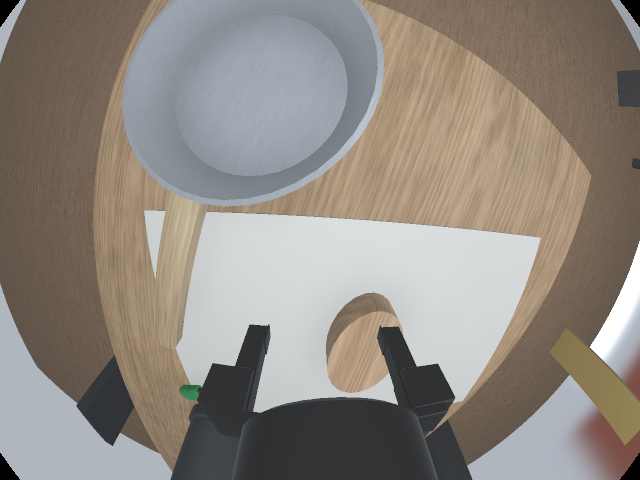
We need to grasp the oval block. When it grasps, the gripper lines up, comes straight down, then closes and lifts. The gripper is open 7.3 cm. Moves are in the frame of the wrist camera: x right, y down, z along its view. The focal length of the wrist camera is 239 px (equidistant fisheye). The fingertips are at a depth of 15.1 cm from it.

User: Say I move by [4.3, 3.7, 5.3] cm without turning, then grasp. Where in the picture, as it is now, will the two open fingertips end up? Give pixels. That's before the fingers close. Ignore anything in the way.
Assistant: [331, 346] and [406, 343]

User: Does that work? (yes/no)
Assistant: no
